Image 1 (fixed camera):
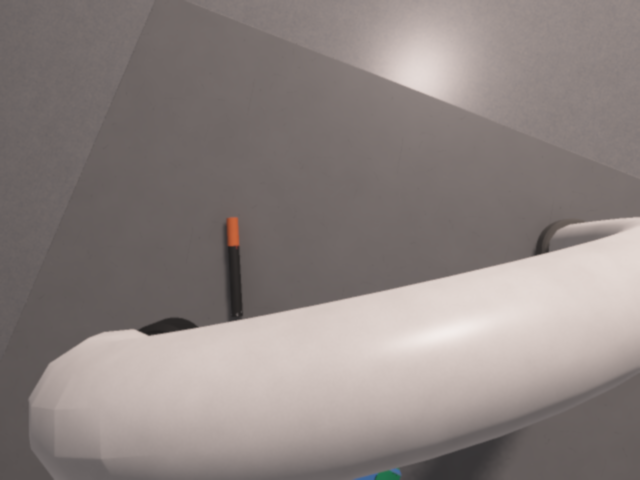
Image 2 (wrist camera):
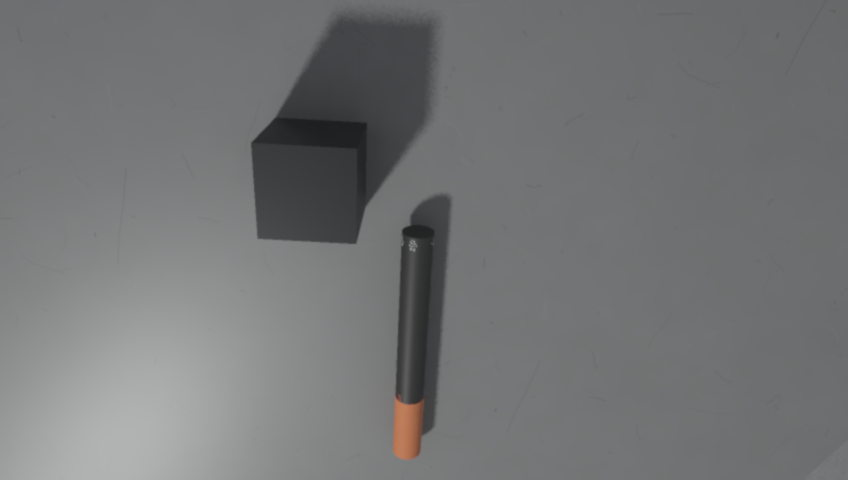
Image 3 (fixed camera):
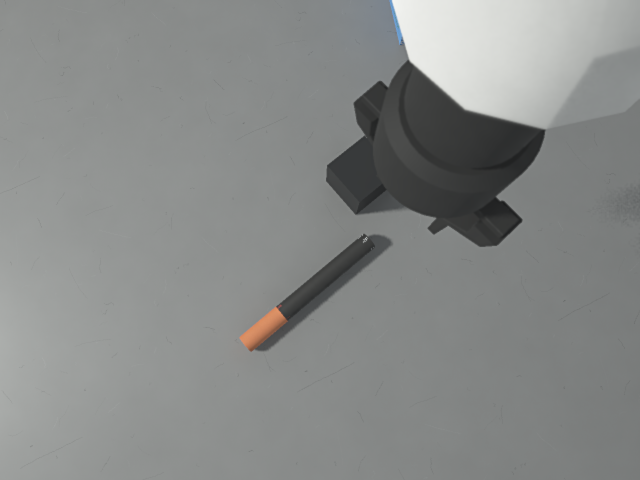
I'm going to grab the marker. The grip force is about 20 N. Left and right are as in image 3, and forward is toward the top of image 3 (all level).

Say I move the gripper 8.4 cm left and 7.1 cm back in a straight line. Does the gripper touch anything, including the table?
No
